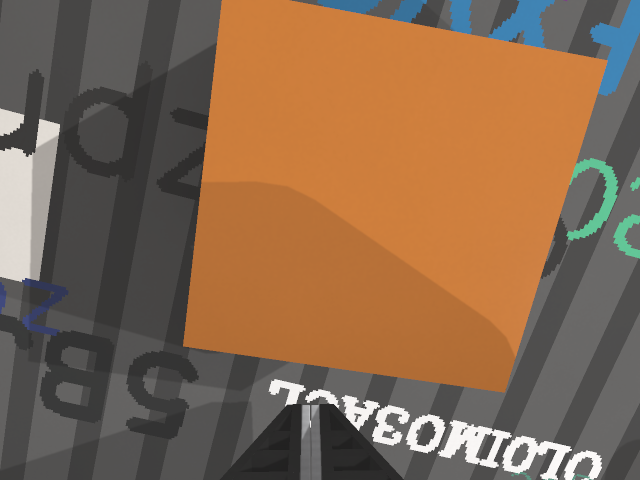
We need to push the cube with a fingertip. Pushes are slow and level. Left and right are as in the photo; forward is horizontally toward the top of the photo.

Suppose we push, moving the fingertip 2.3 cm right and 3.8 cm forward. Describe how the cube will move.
It slides, and turns counterclockwise by about 15° (seen from above).

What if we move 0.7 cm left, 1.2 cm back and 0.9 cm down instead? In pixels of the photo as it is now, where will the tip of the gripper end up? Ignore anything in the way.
(283, 447)
